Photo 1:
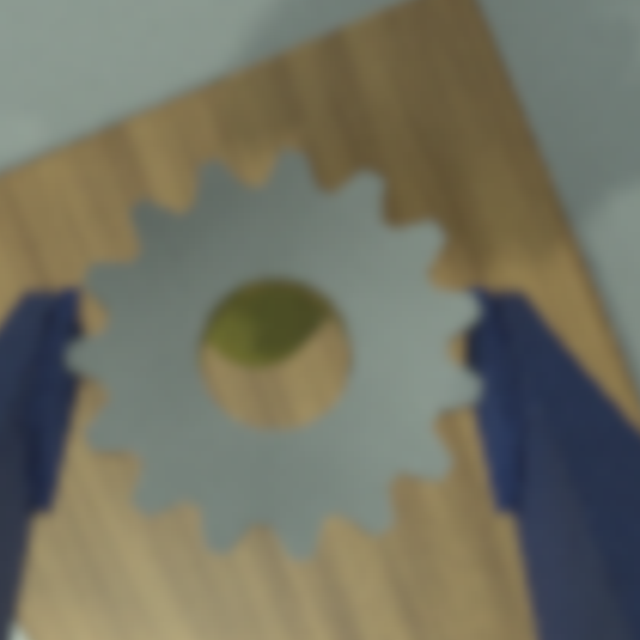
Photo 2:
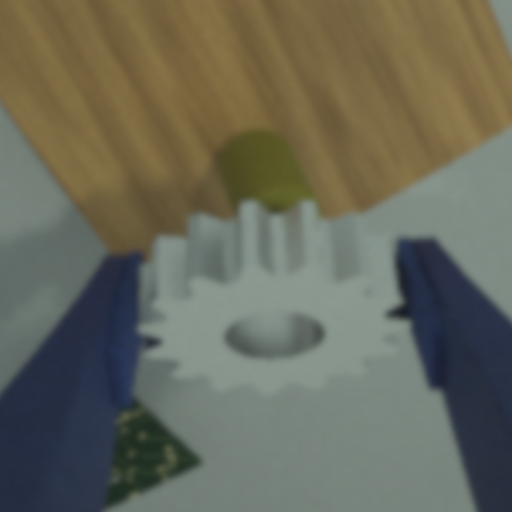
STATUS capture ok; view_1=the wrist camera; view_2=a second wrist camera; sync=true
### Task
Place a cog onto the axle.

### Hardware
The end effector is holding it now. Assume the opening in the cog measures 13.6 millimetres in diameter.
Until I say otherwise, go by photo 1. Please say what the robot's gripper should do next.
Tilt the cog's back end 11 deg left and 18 deg down in the image, pivoting on its leading end. Move the cog 5.4 mm left and 2.6 mm up in the image. Then guide it straight on.
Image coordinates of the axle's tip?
(251, 308)
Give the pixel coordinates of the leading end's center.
(275, 364)
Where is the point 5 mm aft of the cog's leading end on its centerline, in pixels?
(275, 359)
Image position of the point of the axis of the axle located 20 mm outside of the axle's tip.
(203, 346)
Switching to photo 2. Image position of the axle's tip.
(284, 227)
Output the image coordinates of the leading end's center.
(271, 276)
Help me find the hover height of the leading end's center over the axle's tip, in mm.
14.0 mm
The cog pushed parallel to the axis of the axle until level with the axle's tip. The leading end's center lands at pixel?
(249, 220)
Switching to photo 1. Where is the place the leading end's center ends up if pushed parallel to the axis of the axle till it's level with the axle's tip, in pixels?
(303, 336)
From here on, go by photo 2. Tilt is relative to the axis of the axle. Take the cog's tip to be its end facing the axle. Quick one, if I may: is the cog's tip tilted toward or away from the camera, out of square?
Toward
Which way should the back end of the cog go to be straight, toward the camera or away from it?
Toward the camera, by 15°.
